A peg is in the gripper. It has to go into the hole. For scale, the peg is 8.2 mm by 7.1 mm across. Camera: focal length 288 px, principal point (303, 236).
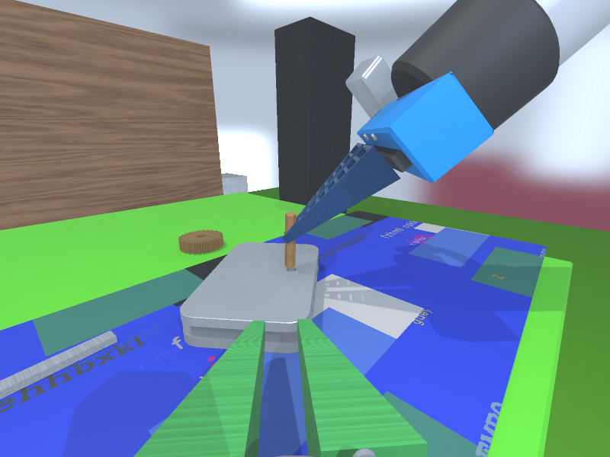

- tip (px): (290, 266)
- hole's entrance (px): (291, 269)
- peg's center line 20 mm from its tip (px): (290, 243)
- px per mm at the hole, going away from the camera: 0.6
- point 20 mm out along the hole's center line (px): (290, 245)
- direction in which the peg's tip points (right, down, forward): [-0.03, 0.90, 0.42]
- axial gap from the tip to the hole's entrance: 2.8 mm
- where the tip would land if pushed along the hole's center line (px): (290, 269)
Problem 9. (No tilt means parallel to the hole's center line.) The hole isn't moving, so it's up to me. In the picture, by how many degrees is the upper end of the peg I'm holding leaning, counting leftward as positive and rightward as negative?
-1.5°
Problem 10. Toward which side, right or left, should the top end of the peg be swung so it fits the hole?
left
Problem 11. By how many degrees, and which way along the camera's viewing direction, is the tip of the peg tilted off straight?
6.0° away from the camera
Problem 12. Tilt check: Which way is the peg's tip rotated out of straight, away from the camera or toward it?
The tip is rotated 6.0° away from the camera.
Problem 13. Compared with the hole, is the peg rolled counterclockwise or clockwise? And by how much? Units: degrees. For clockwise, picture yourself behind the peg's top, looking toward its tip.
Hard to tell from this view: somewhere between 30.0° clockwise and 14.0° counterclockwise. A closer look or another angle would help.
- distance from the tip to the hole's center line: 0.7 mm
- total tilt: 6.2°
